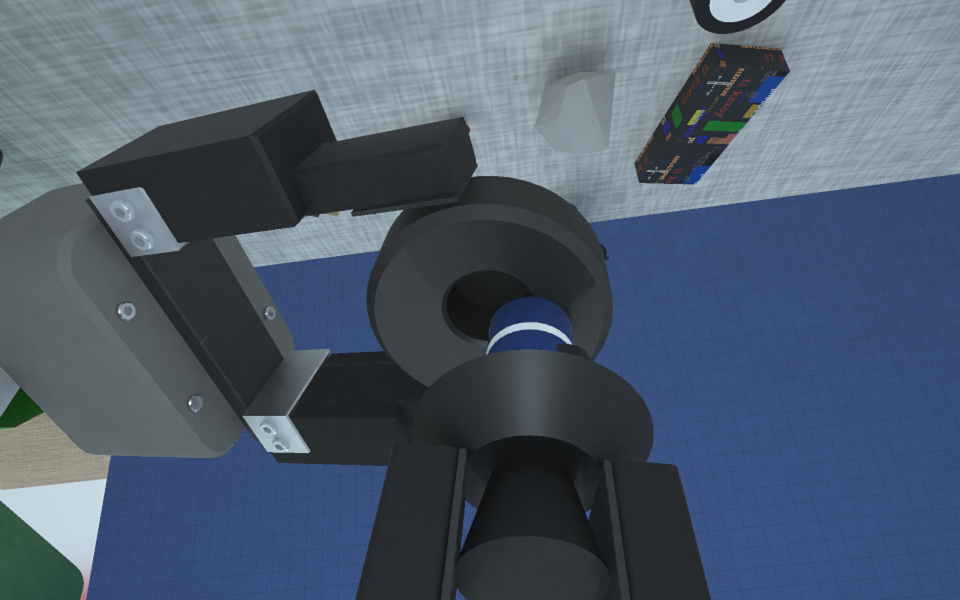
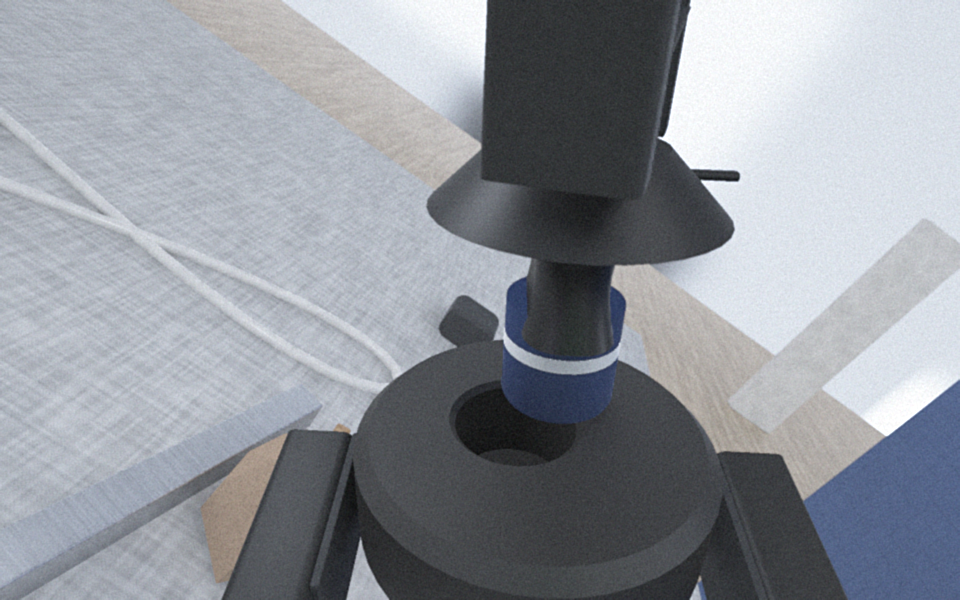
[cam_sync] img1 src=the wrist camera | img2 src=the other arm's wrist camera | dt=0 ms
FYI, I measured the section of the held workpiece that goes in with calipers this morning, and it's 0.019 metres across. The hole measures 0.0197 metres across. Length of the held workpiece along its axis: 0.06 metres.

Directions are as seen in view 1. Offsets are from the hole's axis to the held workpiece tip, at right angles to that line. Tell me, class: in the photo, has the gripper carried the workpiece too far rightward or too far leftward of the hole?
It has carried it too far rightward.
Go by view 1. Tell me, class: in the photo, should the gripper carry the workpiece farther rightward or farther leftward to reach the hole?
It should carry it farther leftward.
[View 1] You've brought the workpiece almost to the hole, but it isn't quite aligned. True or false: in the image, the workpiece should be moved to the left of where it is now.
True
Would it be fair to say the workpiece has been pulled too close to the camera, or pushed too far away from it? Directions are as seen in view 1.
pushed
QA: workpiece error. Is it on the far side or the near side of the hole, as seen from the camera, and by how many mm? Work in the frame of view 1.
Far side, 5 mm
